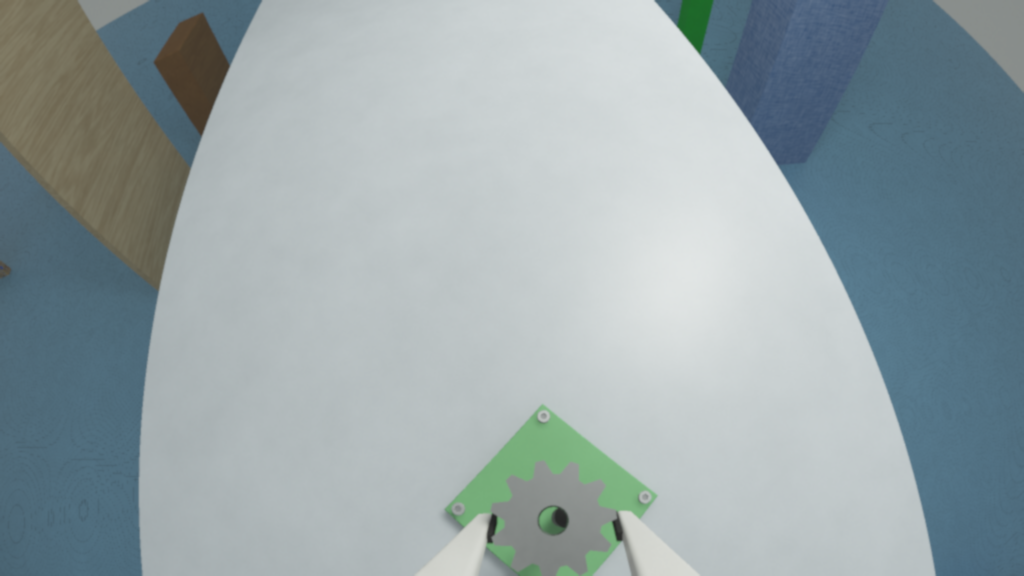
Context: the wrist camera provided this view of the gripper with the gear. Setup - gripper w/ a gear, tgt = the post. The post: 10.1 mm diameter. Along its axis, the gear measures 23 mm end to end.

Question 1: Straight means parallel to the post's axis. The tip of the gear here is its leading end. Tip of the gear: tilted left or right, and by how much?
Right by 2.2°
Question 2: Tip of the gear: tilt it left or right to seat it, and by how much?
Left by 2.2°
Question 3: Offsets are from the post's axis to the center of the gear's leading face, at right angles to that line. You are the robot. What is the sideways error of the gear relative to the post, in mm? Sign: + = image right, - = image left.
-6 mm
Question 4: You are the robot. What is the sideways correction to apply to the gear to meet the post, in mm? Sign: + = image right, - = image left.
+6 mm
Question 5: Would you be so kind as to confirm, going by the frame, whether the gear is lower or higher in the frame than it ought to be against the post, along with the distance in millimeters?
Lower, 1 mm
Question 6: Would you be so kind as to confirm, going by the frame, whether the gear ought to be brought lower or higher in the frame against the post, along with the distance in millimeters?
Higher, 1 mm
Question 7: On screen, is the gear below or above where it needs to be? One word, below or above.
below
